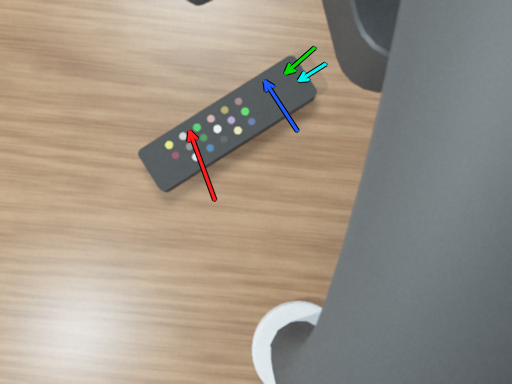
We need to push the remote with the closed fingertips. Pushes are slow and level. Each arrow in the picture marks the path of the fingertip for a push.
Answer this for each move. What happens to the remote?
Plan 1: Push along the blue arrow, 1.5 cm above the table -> It slides, and turns counterclockwise by about 25° (seen from above).
